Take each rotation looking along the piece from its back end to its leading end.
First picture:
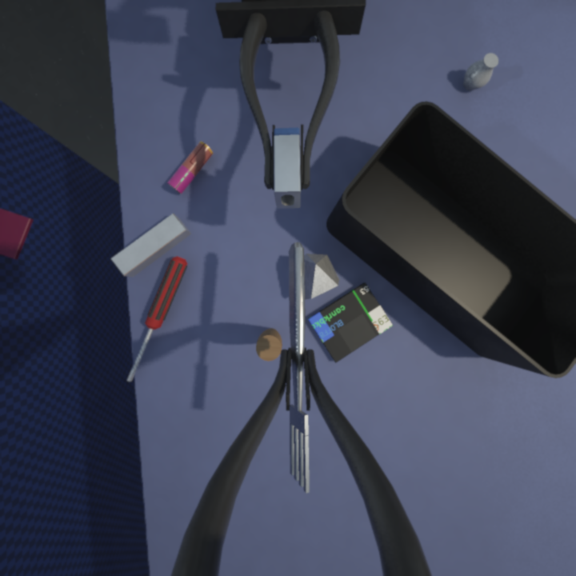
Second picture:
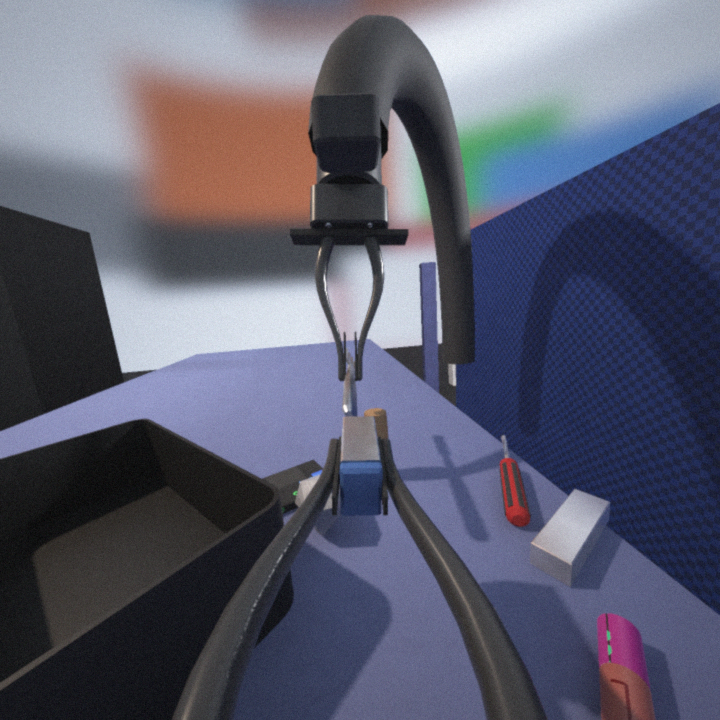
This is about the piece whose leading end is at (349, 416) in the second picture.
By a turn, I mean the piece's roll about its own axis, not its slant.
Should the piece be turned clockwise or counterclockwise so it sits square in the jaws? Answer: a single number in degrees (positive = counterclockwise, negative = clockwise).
28.1
